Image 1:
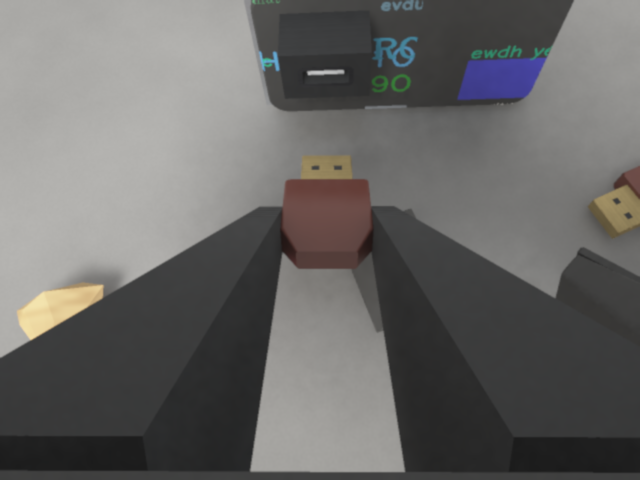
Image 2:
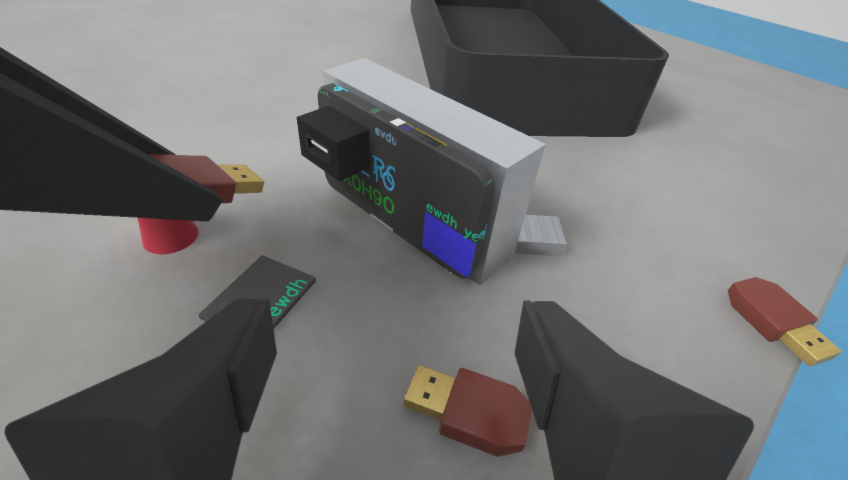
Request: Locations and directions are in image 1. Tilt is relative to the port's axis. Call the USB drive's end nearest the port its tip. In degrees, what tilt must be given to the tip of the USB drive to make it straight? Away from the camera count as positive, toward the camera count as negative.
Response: -24°

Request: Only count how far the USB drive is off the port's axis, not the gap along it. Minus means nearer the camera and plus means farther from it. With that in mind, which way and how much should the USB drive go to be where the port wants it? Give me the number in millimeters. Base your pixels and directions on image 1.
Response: -1.1 mm

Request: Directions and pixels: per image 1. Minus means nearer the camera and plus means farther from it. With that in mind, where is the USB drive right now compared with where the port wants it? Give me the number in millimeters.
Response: +1.1 mm
